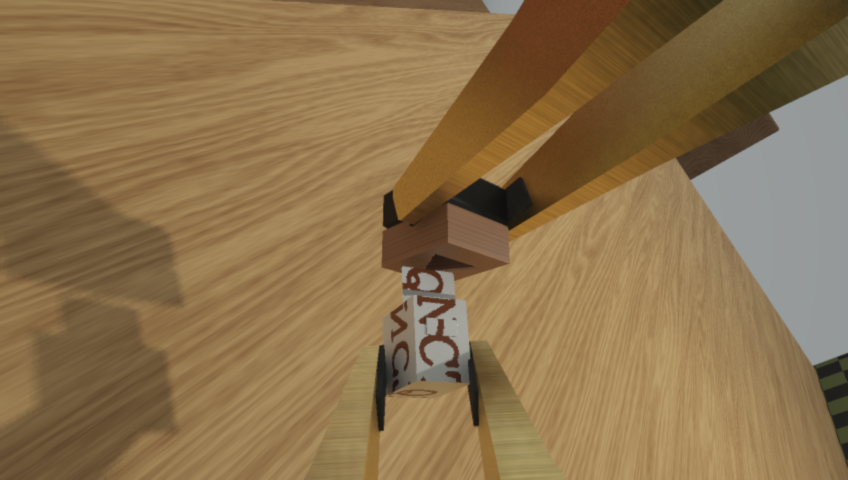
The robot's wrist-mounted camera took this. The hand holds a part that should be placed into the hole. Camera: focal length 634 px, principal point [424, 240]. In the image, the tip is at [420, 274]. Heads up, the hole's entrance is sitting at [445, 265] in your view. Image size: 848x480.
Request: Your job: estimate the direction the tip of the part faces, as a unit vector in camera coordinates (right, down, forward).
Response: [-0.05, -0.91, 0.40]

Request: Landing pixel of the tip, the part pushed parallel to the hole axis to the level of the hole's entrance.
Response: [421, 264]

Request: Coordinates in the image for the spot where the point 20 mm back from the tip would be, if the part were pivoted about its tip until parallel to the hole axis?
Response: [420, 346]

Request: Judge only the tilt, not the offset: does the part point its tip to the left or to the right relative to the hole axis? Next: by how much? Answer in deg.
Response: 3 deg left

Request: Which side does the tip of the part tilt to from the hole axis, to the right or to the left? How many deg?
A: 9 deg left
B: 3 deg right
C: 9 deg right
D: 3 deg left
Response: D

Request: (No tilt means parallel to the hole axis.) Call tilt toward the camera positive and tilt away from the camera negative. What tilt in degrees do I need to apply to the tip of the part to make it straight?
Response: +3°

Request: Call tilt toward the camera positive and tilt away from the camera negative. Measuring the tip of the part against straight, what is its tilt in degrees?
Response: -3°

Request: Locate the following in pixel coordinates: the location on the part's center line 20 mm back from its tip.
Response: [424, 345]

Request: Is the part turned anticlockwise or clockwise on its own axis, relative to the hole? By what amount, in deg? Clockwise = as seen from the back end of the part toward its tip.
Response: 17 deg anticlockwise

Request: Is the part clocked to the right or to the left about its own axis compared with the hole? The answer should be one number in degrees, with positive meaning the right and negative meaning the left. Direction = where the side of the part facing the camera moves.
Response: -17

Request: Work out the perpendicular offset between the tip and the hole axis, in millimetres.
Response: 6.8
